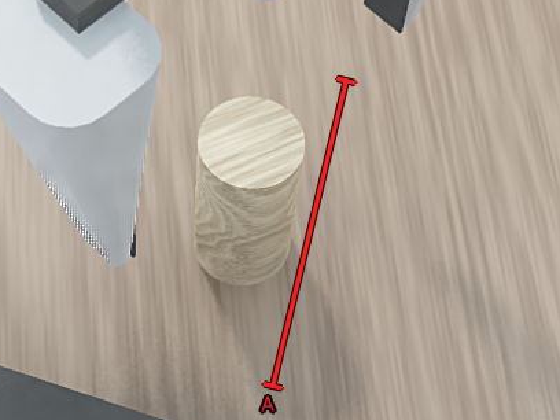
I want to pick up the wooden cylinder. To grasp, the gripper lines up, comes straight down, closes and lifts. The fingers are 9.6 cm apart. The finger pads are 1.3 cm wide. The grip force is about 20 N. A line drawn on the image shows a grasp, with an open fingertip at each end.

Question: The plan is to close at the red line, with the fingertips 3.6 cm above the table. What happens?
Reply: A finger catches its edge, and pushes it aside.
